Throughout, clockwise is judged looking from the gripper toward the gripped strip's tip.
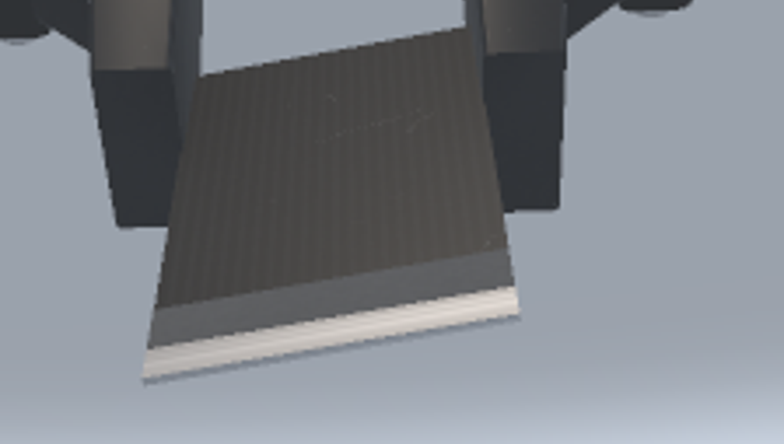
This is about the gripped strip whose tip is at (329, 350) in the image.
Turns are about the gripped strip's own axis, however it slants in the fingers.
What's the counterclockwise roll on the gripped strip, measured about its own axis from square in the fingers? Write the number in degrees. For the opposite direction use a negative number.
-9
